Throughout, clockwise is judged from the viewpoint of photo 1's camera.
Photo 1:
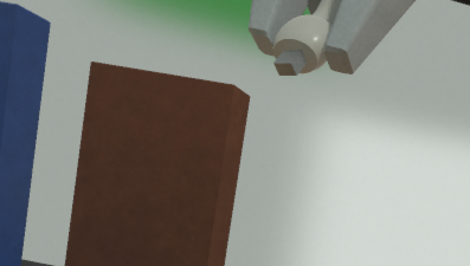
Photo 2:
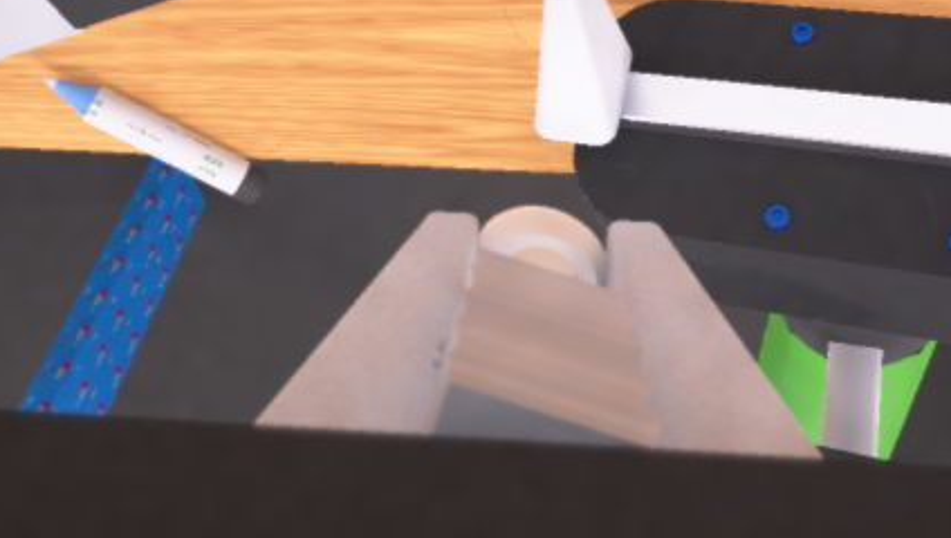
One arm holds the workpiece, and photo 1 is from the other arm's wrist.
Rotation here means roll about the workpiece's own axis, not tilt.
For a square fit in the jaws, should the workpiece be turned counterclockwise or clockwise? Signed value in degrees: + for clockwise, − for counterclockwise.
+16
